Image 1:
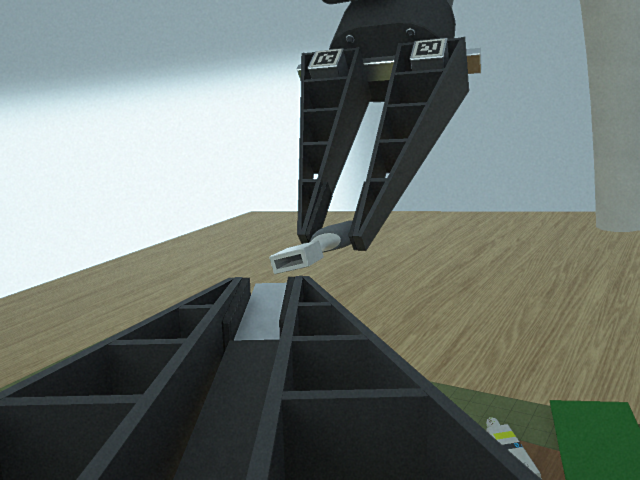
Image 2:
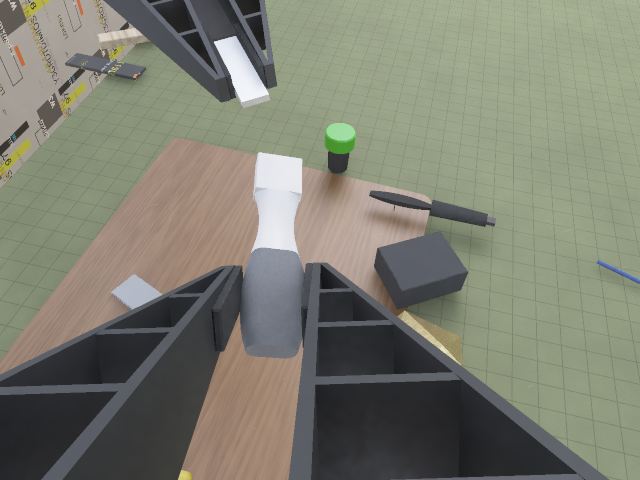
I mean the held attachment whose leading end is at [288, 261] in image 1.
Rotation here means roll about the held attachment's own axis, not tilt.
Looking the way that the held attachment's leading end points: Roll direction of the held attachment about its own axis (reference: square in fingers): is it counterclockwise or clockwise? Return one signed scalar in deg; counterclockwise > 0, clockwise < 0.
-14.9

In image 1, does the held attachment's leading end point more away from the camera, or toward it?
toward

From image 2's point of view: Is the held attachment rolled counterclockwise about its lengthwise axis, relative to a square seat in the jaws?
no

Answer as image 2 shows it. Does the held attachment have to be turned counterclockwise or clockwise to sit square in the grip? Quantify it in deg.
14.9° counterclockwise
